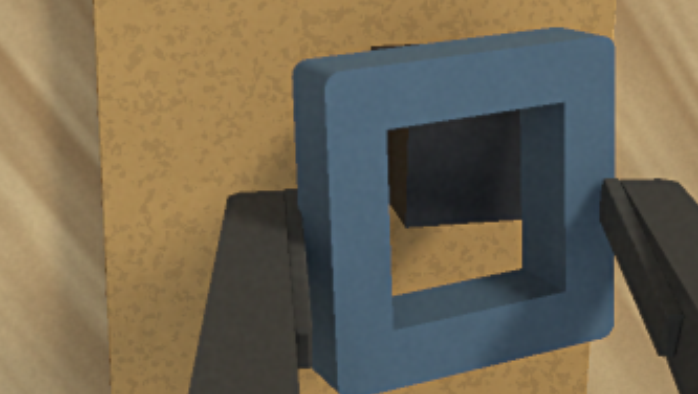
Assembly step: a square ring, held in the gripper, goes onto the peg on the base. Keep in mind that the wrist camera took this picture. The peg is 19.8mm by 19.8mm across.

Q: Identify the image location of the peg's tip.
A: (479, 154)

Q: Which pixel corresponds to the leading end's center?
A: (439, 194)

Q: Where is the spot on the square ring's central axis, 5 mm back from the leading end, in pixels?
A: (460, 204)

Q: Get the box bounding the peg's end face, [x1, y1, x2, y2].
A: [405, 79, 554, 228]

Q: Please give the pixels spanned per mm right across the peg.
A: 7.2

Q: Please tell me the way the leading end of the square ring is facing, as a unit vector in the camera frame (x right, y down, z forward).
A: [-0.38, -0.16, 0.91]

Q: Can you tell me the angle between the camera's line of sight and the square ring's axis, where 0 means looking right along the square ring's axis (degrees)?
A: 34 degrees

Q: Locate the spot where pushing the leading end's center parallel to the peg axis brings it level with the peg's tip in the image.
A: (417, 166)

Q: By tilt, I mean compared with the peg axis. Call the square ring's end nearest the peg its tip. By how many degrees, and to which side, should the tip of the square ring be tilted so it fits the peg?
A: 13° to the right

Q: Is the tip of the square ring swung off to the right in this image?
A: No.

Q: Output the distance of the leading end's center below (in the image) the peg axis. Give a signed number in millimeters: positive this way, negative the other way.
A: 1.2

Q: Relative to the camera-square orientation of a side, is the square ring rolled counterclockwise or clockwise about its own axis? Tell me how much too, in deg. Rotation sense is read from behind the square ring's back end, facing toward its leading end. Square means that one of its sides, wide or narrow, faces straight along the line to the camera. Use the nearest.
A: Counterclockwise, 32 degrees

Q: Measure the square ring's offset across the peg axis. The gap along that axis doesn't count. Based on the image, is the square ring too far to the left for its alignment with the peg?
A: Yes

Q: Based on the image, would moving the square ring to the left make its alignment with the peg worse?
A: Yes

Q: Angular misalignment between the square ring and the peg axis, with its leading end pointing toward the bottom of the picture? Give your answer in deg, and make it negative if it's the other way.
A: 6

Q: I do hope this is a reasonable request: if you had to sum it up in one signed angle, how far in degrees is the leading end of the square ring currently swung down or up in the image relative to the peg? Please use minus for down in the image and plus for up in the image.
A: -6°

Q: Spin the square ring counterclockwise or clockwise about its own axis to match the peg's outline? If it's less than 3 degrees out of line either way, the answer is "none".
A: none

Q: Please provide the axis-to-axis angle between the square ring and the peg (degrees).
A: 15 degrees
